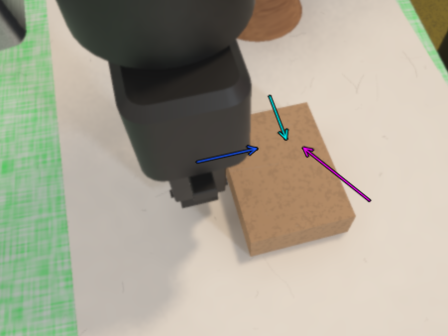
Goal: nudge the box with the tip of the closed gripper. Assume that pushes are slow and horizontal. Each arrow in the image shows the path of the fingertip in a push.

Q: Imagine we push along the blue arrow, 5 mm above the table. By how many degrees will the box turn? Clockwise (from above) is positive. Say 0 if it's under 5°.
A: 28
